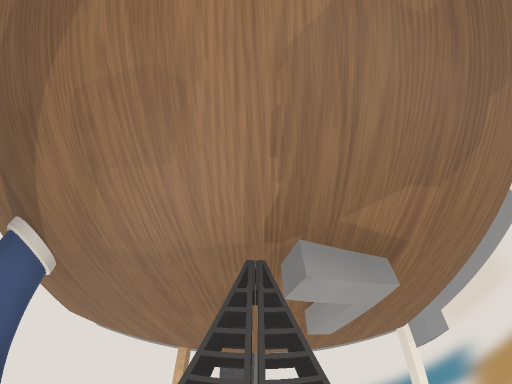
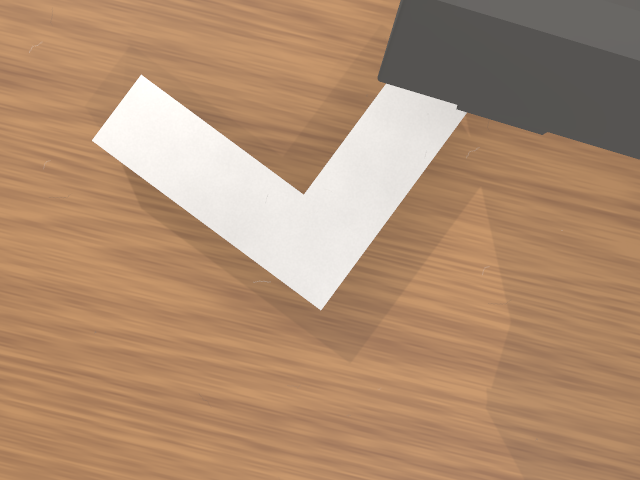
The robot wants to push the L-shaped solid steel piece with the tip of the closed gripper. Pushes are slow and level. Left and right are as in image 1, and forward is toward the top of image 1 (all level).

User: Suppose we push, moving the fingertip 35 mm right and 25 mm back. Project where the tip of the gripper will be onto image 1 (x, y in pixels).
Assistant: [308, 288]

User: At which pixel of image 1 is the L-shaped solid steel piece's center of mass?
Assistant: [341, 293]

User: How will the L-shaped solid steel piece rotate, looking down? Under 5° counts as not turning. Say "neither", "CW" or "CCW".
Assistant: neither

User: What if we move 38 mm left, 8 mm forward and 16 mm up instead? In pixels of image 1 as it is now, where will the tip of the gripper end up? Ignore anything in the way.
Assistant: [179, 281]

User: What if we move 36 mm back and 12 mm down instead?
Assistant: [255, 284]

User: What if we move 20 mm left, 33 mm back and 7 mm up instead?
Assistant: [225, 303]

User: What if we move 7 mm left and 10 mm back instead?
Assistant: [243, 278]

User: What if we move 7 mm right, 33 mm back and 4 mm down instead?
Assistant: [266, 291]

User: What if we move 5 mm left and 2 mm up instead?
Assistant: [246, 272]
